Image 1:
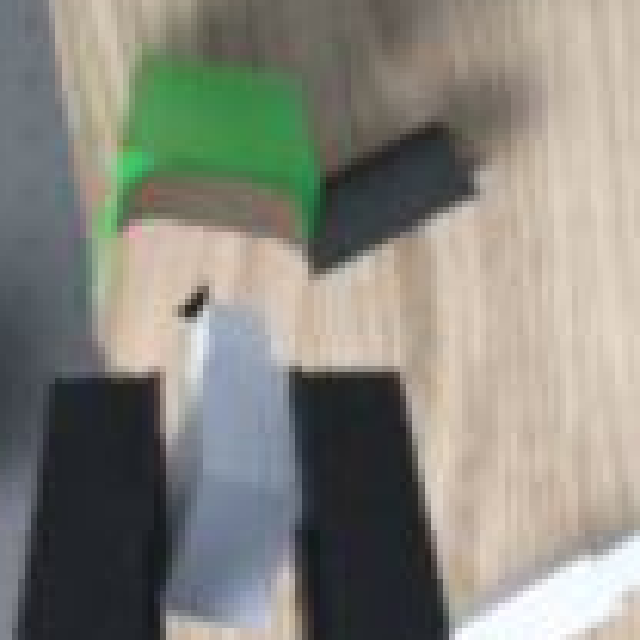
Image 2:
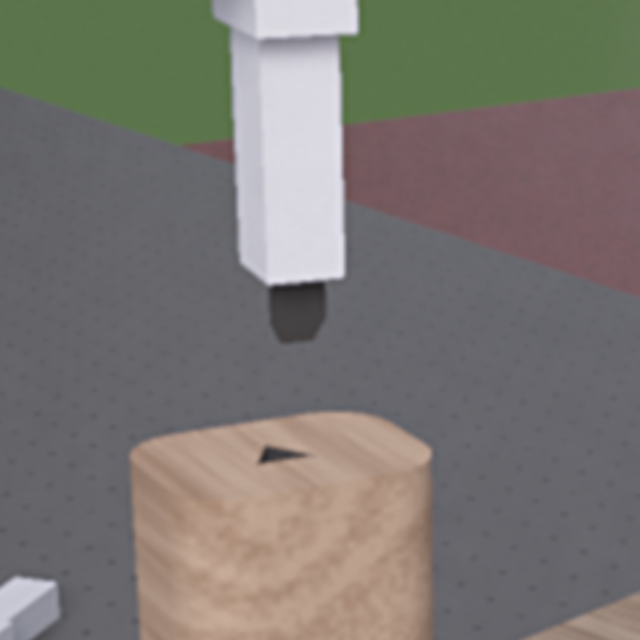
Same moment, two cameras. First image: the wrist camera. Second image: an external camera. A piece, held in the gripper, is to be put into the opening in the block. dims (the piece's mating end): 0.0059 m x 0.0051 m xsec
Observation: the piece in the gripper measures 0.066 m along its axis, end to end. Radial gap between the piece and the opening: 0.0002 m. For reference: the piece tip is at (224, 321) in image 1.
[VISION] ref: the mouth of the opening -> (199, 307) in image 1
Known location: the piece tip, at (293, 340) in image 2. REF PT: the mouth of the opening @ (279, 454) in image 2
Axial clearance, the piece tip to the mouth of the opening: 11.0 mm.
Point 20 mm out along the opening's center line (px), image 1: (198, 358)
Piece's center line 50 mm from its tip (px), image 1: (229, 482)
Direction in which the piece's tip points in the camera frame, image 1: [-0.02, -0.44, 0.90]
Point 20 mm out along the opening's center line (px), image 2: (272, 260)
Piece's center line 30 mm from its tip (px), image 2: (284, 38)
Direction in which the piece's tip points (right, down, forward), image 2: [0.00, 0.94, 0.33]
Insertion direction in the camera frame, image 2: [0.00, 0.94, 0.33]
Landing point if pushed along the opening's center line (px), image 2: (297, 444)
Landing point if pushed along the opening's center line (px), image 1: (224, 295)

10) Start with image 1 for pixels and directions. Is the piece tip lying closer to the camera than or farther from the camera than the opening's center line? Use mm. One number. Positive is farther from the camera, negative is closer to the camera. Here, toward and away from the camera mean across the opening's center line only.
-1.7

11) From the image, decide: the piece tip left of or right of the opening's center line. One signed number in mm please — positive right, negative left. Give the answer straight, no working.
+3.3

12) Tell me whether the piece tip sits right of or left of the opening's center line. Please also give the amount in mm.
Right, 3.3 mm

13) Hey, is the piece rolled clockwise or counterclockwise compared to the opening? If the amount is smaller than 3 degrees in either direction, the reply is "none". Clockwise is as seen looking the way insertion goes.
Clockwise

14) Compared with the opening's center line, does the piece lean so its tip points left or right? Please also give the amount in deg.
0 degrees

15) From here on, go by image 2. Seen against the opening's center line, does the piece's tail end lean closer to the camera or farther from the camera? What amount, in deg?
0 degrees
